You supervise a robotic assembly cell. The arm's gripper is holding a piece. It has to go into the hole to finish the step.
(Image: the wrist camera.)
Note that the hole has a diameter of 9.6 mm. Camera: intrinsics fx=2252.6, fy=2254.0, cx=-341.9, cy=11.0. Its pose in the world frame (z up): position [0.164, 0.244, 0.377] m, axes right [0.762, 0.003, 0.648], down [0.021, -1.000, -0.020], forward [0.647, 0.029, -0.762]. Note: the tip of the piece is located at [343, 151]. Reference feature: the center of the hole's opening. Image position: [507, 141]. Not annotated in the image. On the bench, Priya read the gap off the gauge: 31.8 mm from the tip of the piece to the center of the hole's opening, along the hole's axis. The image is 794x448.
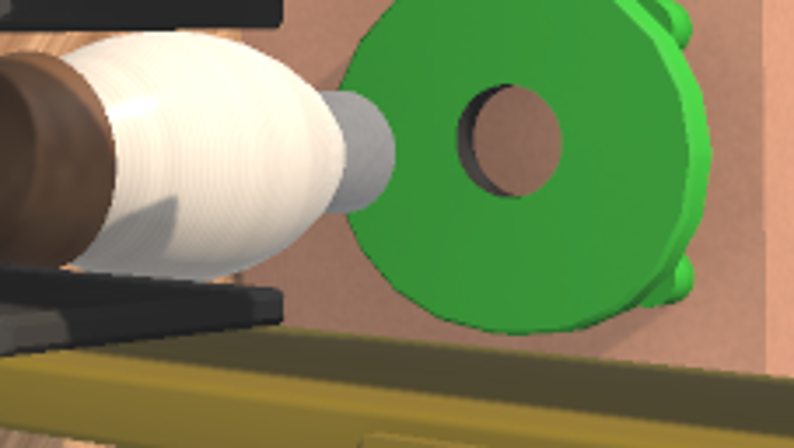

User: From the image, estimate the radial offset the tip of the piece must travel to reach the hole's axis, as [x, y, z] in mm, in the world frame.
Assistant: [0.0, 0.1, -4.7]
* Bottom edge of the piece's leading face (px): [346, 209]

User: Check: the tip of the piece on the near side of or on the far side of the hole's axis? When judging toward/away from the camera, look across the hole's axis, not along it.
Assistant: Near side
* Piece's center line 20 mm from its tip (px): [176, 157]
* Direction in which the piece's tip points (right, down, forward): [0.76, 0.02, 0.65]
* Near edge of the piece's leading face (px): [395, 149]

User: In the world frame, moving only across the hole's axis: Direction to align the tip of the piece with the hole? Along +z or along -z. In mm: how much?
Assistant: 5 mm -z
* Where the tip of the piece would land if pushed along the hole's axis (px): [561, 144]

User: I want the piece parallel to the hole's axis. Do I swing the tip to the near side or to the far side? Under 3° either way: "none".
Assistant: none

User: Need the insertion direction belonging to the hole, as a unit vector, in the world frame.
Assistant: [1.00, 0.00, 0.00]
